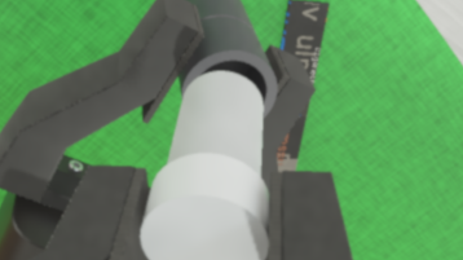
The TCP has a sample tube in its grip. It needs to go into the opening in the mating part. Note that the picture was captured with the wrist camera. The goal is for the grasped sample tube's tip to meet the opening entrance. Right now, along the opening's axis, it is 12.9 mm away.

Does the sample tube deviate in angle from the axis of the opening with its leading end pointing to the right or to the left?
Right
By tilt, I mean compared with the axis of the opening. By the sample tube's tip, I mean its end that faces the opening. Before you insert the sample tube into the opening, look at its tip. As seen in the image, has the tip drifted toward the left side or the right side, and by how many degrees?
The right side, 12 degrees
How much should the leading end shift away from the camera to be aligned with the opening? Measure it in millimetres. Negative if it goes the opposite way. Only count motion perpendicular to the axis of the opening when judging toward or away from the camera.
5.9
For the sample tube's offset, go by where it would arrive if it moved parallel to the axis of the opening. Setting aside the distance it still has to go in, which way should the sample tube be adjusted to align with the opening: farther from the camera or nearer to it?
Farther
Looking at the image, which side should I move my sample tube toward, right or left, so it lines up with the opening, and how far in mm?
Right, 2.3 mm
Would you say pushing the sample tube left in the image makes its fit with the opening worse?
Yes
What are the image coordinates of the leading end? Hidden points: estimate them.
(222, 104)
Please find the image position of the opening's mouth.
(230, 93)
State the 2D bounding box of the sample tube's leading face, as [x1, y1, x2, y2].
[187, 72, 258, 133]
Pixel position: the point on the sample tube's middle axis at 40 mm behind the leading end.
(206, 226)
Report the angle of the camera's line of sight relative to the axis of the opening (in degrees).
32 degrees
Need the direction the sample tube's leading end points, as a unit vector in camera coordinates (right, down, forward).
[0.06, -0.60, 0.79]
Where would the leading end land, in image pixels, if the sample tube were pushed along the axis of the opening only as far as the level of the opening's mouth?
(215, 76)
